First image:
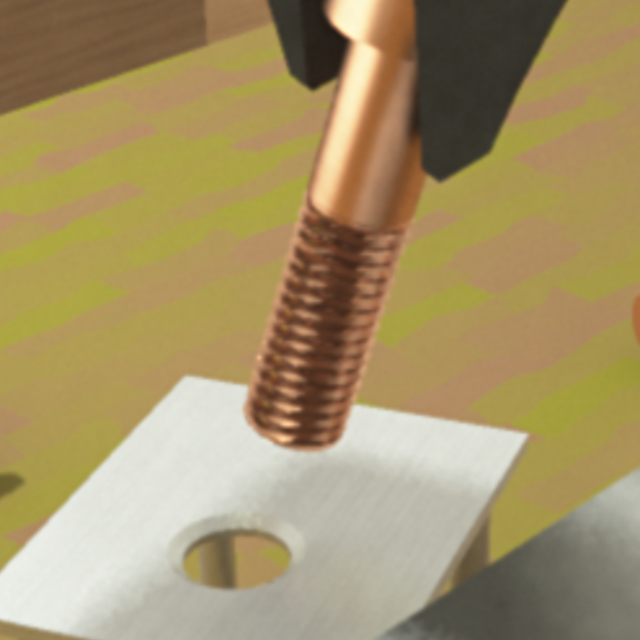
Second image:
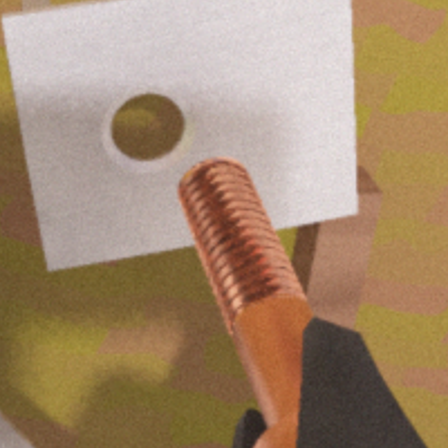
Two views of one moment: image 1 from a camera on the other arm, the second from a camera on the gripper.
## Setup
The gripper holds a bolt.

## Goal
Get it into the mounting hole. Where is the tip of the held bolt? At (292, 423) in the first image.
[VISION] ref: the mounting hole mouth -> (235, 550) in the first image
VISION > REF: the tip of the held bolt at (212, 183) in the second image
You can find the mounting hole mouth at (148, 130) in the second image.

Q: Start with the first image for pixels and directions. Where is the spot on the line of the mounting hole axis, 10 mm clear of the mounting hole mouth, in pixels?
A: (231, 474)
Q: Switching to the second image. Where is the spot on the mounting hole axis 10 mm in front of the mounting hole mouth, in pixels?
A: (158, 157)
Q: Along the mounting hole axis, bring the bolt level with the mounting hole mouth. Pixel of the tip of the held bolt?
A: (196, 146)
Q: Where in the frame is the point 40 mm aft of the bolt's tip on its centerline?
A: (298, 387)
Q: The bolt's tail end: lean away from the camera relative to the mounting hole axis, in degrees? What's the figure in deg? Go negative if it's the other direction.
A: +17
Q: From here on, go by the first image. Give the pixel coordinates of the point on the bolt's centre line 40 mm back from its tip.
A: (390, 102)
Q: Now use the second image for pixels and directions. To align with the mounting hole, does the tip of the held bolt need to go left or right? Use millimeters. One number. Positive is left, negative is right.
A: +6.4
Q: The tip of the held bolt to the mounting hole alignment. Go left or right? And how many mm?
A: left, 6.4 mm
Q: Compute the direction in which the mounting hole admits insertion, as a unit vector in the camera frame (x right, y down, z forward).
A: [-0.28, -0.37, 0.89]
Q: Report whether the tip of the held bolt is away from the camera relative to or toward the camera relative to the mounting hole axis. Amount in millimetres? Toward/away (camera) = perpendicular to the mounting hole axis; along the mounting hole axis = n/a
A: away, 6.0 mm
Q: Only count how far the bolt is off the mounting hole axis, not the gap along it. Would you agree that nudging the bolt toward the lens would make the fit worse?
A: No
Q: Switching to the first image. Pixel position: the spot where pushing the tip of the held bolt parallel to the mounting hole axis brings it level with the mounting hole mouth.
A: (297, 522)
